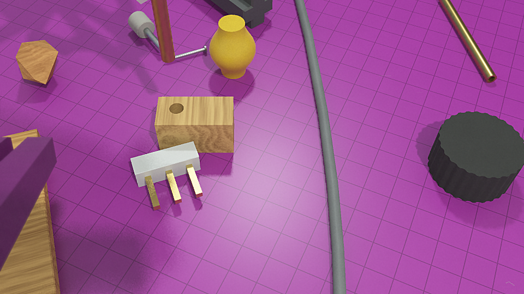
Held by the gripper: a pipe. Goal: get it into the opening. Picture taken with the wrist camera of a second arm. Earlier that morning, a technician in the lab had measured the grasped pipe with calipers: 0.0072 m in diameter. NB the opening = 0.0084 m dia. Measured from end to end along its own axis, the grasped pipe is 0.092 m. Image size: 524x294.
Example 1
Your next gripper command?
It's lined up and straight, so guide it straight in.
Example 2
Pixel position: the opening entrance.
(176, 108)
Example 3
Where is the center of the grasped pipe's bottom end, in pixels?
(168, 58)
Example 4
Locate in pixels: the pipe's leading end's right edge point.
(175, 57)
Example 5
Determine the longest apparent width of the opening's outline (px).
15
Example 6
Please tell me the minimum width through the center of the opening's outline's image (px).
11
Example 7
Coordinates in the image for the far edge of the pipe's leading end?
(167, 53)
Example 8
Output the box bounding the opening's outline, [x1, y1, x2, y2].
[169, 103, 183, 113]
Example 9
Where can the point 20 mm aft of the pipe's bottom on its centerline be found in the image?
(163, 27)
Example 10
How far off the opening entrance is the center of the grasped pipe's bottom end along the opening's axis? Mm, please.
39.2 mm
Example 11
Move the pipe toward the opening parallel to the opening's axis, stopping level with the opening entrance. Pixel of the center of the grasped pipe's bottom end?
(176, 108)
